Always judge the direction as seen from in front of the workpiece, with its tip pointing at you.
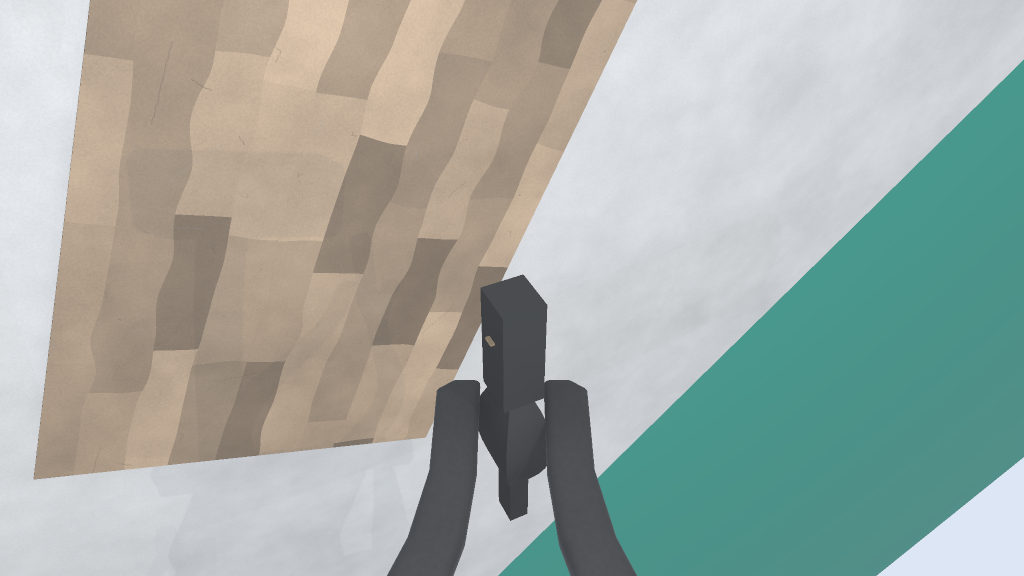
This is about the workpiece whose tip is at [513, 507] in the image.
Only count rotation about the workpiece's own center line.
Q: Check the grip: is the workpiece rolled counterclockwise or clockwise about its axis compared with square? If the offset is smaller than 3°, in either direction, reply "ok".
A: Clockwise
